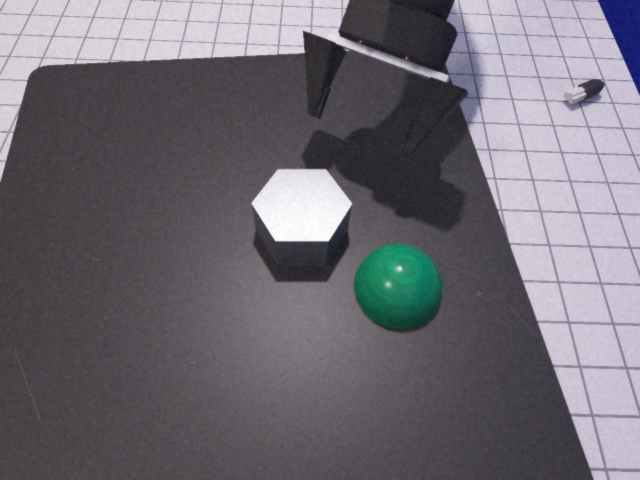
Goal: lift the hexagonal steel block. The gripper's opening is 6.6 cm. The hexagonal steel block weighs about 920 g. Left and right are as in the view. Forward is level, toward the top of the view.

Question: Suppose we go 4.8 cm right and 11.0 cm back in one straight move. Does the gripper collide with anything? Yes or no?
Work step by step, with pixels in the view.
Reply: Path of the gripper's tip: [358, 134] to [441, 267]
Height above the table: 5.2 cm to 5.2 cm
Nothing is in the way.
Answer: No
